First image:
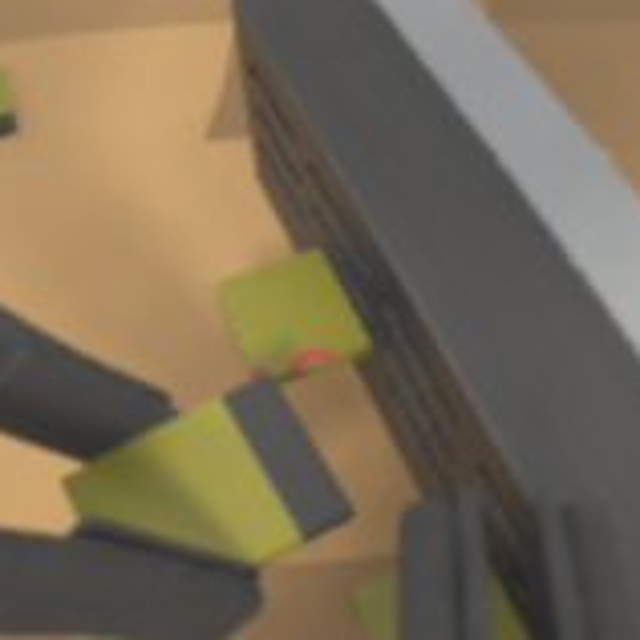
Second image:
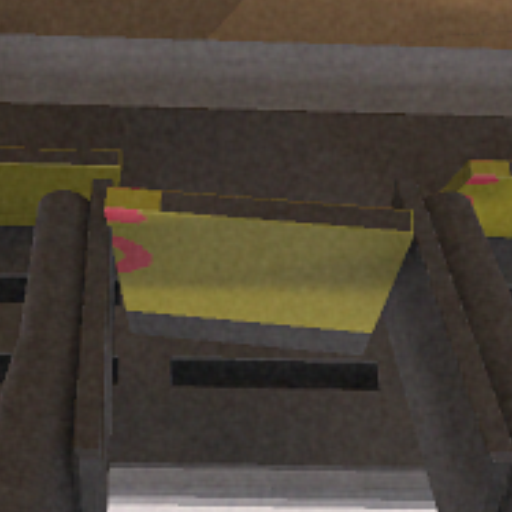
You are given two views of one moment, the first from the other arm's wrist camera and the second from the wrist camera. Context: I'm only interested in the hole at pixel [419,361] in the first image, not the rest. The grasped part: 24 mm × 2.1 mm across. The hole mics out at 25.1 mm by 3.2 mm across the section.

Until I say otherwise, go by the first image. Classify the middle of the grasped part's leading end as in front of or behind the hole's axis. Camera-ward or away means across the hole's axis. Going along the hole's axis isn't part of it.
in front
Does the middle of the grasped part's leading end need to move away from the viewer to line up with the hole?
yes
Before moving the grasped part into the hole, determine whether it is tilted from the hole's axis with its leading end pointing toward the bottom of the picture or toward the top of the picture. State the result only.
up
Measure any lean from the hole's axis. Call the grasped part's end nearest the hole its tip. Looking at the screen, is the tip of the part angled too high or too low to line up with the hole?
Too high
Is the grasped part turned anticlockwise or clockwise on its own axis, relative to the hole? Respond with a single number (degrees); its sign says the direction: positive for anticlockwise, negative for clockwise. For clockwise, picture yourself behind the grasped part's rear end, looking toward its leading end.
-6
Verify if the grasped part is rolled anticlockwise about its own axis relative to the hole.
no
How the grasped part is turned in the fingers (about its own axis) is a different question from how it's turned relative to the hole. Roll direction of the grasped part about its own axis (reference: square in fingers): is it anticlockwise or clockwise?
clockwise
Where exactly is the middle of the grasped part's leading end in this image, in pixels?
(311, 441)
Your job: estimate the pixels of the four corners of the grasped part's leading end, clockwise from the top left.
(269, 370), (355, 509), (356, 516), (271, 378)
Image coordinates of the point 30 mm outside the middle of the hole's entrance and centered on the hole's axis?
(211, 432)
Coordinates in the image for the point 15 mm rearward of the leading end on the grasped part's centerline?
(210, 494)
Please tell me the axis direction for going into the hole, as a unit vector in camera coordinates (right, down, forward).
[0.93, -0.33, 0.19]
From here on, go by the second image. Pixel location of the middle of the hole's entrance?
(275, 373)
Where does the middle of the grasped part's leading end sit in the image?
(245, 334)
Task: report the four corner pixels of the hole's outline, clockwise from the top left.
(171, 358), (377, 362), (379, 388), (172, 384)
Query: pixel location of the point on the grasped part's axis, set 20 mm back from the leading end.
(252, 265)
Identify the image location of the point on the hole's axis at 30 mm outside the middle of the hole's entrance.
(331, 312)
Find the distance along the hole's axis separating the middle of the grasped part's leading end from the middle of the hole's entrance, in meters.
0.0182
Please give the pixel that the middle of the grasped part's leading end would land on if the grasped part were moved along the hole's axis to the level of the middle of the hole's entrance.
(223, 368)
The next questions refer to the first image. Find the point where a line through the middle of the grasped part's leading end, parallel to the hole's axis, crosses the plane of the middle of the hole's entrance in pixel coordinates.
(438, 397)
